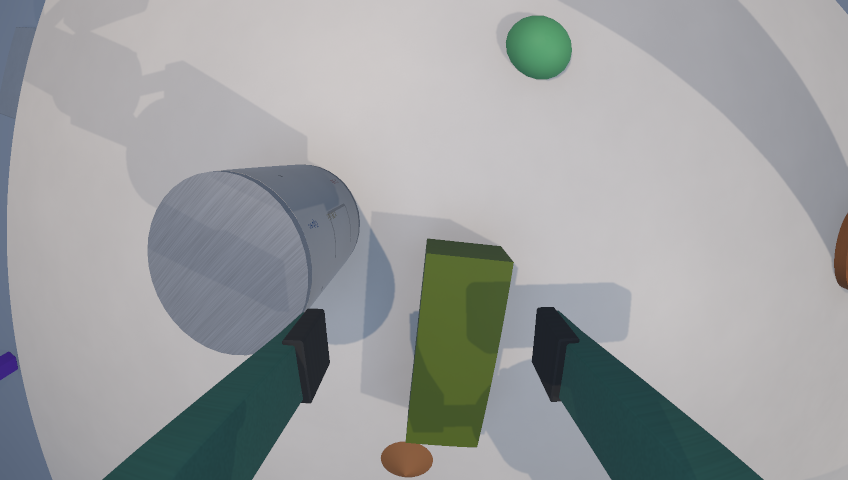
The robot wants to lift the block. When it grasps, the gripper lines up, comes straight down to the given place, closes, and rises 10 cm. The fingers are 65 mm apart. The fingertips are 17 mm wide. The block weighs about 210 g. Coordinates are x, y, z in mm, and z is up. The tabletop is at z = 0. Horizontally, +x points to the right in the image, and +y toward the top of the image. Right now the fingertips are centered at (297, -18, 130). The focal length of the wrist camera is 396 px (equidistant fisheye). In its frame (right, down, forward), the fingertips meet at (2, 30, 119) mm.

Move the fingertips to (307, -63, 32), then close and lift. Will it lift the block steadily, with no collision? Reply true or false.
true

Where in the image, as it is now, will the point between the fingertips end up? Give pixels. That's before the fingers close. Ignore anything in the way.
(447, 333)

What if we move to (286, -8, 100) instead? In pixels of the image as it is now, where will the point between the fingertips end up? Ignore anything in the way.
(402, 276)

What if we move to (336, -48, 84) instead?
(517, 351)
